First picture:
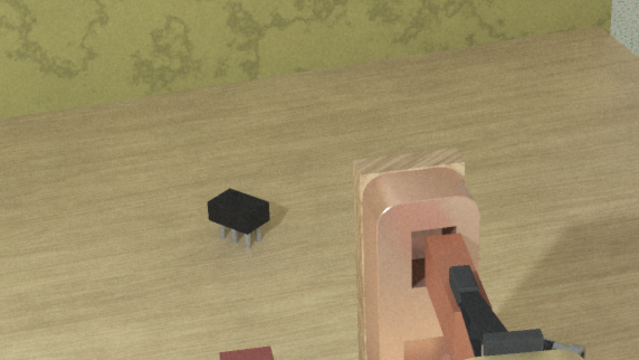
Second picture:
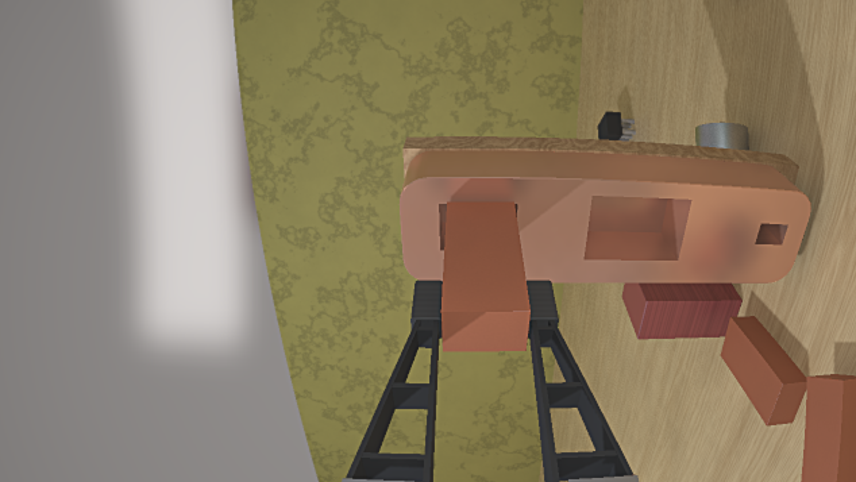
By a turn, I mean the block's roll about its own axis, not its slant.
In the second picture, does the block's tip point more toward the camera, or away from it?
Away
